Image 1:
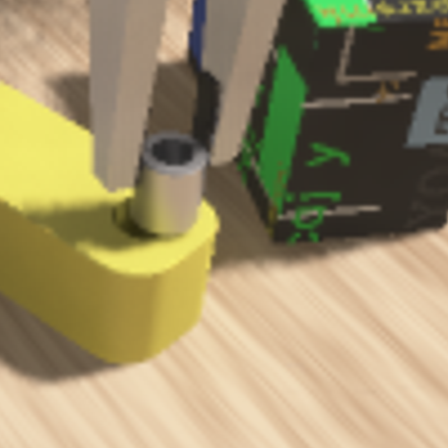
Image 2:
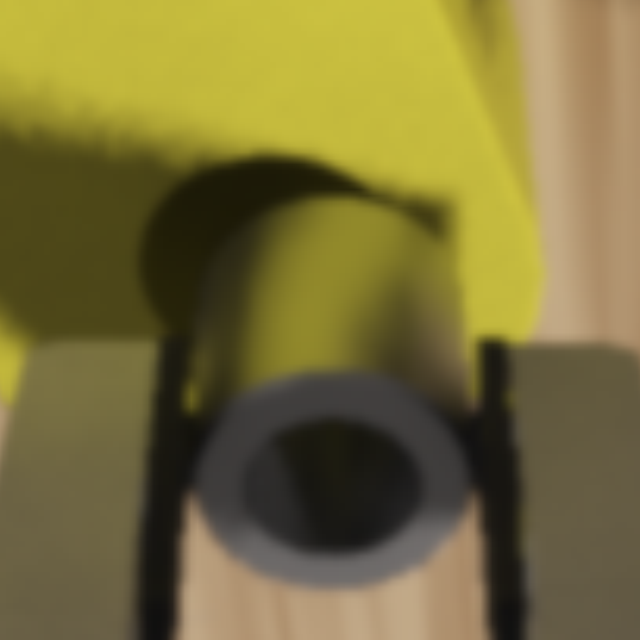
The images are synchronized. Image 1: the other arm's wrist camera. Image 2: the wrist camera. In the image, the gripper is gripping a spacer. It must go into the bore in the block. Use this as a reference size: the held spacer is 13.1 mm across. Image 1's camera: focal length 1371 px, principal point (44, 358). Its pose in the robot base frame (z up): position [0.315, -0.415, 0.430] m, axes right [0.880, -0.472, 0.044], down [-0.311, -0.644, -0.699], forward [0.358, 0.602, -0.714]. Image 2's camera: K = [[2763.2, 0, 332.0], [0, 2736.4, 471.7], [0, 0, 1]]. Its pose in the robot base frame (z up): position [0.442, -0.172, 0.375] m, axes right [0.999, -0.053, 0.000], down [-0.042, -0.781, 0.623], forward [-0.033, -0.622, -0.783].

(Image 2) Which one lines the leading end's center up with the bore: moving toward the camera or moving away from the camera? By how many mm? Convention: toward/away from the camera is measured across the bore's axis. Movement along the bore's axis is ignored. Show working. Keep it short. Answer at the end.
Image 2: leading end at (332, 309), bore at (272, 266)
Image 1: leading end at (164, 212), bore at (146, 217)
Let g be the gap along the axis, d the offset away from image 2's camera, and s the offset to the right in image 2
s ≈ 3.0 mm
In image 2 it looks 2.0 mm out along the axis: 0.56 g + 0.83 d - 0.02 s = 2.0
In image 1 it looks 1.3 mm out along the axis: 0.77 g - 0.54 d + 0.33 s = 1.3
Solving: g = 1.5 mm, d = 1.5 mm
Answer: Toward, 1.5 mm
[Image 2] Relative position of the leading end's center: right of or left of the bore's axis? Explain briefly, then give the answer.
Leading end at (332, 309), bore at (272, 266)
Gap along the axis ≈ 1.4 mm
Pushed straight in, it lands at (332, 292)
Its miss has a component of 60.1 px right
Scale that way ≈ 20.18 px/mm
Offset = 60.1 / 20.18 = 3.0 mm
Answer: Right
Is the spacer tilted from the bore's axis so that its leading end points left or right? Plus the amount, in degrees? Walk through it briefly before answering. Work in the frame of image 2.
Leading end at (332, 309)
10 mm back along its center line: (332, 432)
If it were straight, that would be at (332, 432)
The difference has a component of 0.0 px left
At about 21.5 px/mm, that's 0.0 / 21.5 = 0.0 mm
Its back end leans asin(0.0 / 10) = 0° that way
Answer: 0°
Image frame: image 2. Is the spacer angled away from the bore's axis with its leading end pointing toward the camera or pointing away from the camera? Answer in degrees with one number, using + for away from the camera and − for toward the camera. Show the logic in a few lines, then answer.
Leading end at (332, 309)
10 mm back along its center line: (332, 432)
If it were straight, that would be at (332, 432)
The difference has a component of 0.0 px away from the camera
At about 16.86 px/mm, that's 0.0 / 16.86 = 0.0 mm
Its back end leans asin(0.0 / 10) = 0° that way
Answer: 0
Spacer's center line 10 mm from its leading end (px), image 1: (170, 170)
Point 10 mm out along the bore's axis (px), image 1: (151, 175)
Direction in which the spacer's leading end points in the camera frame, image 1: [-0.04, 0.70, 0.71]
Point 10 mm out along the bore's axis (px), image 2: (269, 386)
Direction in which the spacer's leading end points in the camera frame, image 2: [0.00, -0.62, 0.78]
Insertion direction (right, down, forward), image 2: [0.00, -0.62, 0.78]
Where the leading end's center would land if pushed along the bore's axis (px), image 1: (163, 218)
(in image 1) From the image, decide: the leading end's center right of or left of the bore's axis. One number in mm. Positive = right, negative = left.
3.3
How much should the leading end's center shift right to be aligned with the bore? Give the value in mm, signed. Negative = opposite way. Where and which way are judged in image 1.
-3.3
